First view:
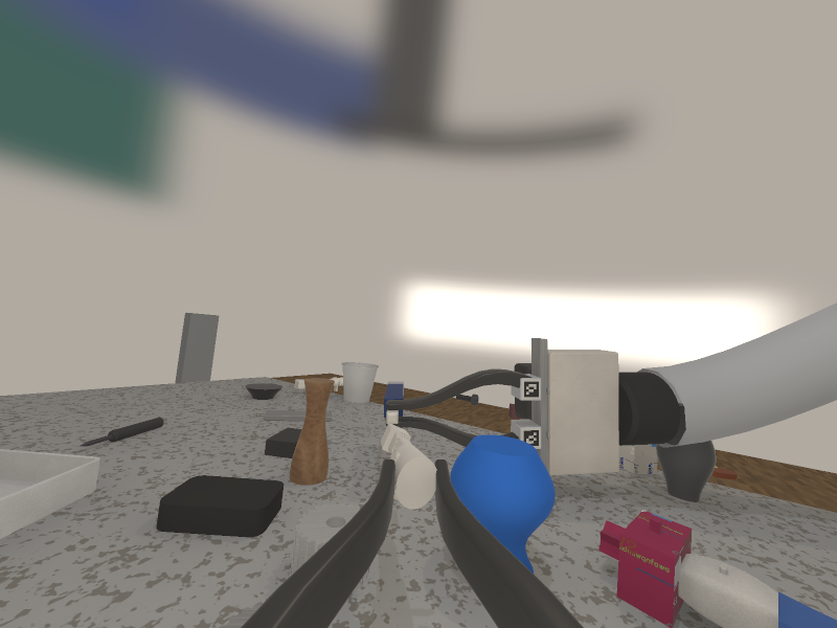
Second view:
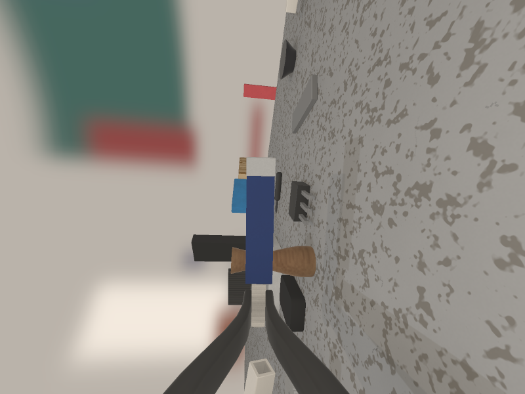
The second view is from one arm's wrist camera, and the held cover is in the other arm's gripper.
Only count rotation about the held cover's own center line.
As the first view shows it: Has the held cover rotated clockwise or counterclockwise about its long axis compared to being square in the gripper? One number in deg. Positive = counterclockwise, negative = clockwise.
-24

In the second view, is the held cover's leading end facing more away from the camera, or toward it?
Toward

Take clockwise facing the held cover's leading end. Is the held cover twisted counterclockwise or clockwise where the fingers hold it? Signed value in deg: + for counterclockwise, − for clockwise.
+24

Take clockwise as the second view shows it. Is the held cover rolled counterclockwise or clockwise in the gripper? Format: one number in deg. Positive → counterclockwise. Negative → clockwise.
+24
